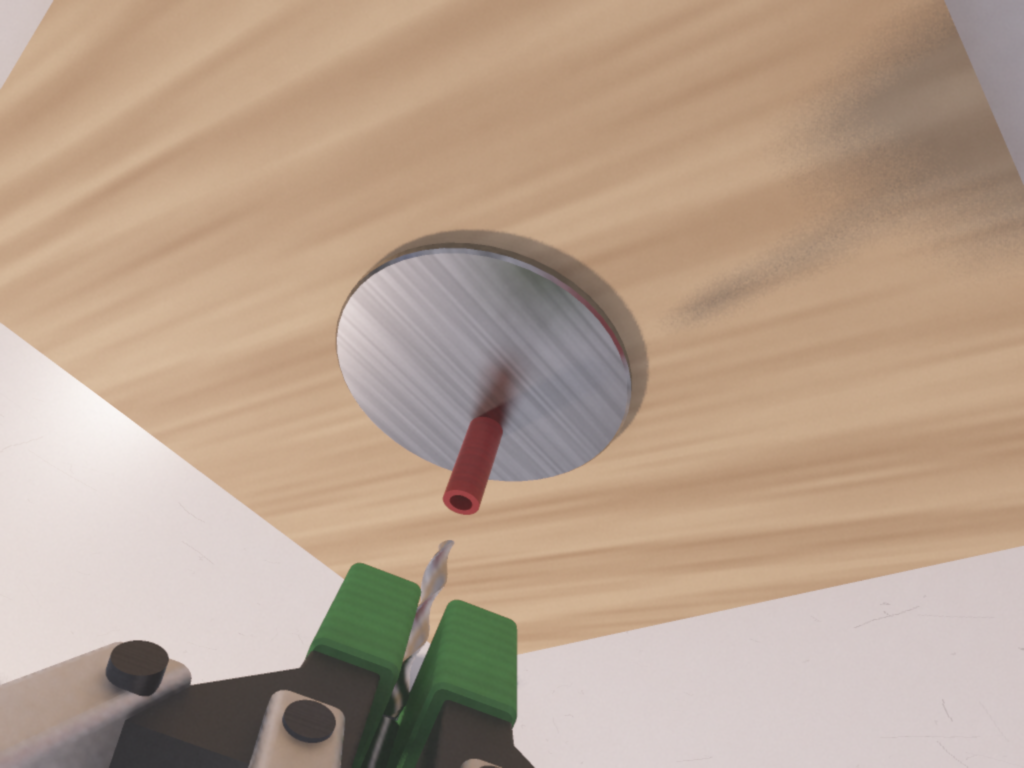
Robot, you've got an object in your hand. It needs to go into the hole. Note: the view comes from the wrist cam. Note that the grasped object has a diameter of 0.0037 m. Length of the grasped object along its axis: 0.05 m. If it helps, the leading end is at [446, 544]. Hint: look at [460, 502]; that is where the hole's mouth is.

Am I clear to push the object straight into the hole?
Yes. It's lined up and straight, so guide it straight in.
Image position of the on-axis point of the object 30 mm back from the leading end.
[380, 737]
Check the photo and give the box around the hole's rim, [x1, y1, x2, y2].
[449, 494, 472, 510]
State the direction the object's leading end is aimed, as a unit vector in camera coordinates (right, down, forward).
[0.21, -0.66, 0.72]
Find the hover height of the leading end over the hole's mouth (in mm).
8.5 mm
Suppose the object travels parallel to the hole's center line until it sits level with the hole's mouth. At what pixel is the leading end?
[460, 502]
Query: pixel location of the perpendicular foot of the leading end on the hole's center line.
[446, 544]
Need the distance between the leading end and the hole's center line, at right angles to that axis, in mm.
0.0 mm
